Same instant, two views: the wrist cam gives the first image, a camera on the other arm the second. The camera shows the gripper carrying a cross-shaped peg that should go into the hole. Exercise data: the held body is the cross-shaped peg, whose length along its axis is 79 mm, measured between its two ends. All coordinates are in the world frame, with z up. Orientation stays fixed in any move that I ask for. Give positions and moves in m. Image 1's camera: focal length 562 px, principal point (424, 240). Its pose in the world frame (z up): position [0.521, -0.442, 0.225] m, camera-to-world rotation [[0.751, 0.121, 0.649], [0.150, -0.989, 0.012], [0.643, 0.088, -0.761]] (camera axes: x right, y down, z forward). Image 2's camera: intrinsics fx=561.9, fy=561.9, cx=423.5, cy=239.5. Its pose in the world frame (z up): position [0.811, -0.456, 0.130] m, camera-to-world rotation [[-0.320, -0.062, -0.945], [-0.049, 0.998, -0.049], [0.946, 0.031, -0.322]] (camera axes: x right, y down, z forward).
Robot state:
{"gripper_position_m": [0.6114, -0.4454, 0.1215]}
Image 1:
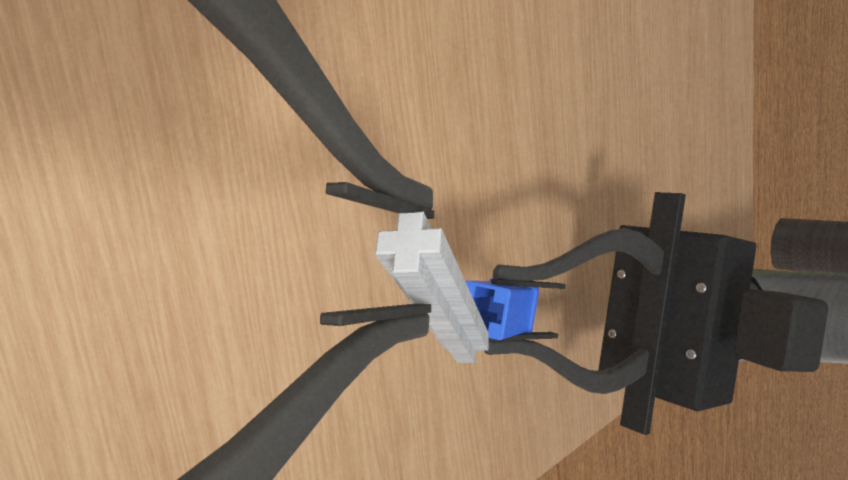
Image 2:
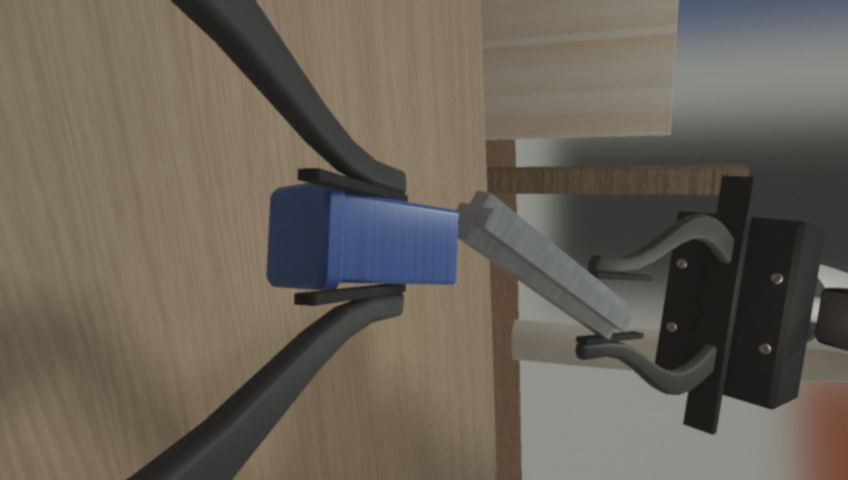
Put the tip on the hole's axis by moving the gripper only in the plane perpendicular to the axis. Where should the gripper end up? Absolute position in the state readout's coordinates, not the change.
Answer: [0.6109, -0.4351, 0.1205]
